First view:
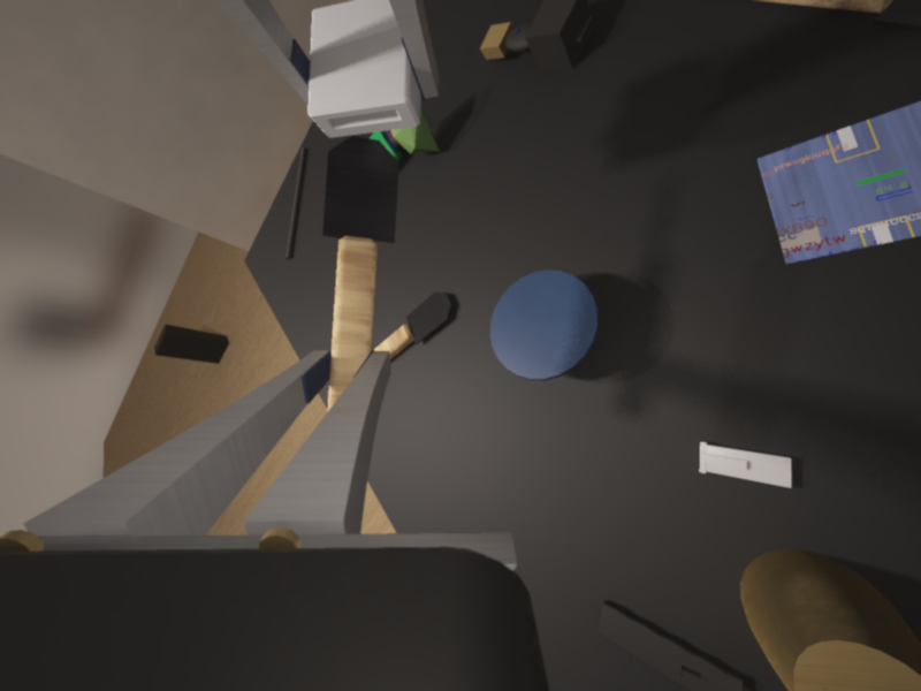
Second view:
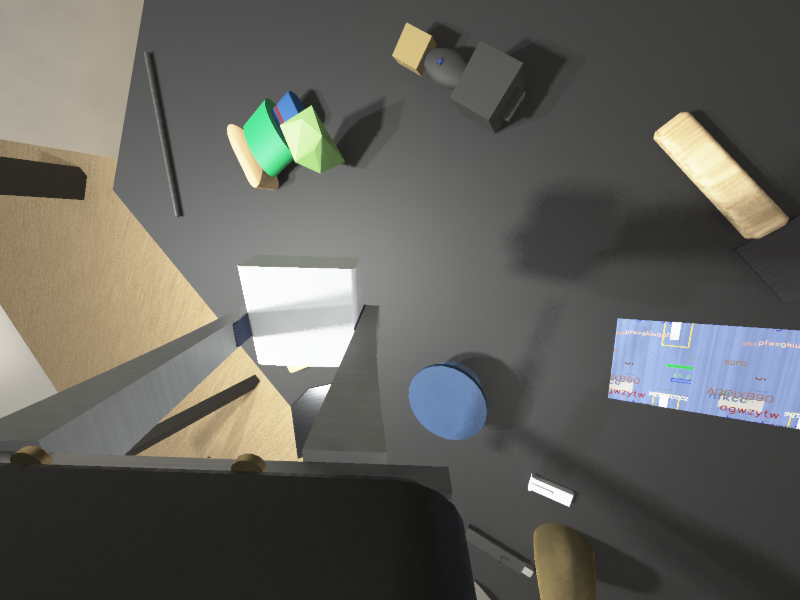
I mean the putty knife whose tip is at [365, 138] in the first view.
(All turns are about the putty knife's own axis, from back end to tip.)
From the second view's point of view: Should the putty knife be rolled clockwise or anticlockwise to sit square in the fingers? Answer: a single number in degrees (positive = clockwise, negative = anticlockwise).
+11
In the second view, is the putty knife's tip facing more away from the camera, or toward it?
toward
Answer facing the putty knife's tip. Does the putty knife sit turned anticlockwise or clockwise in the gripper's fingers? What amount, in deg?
anticlockwise, 11 deg
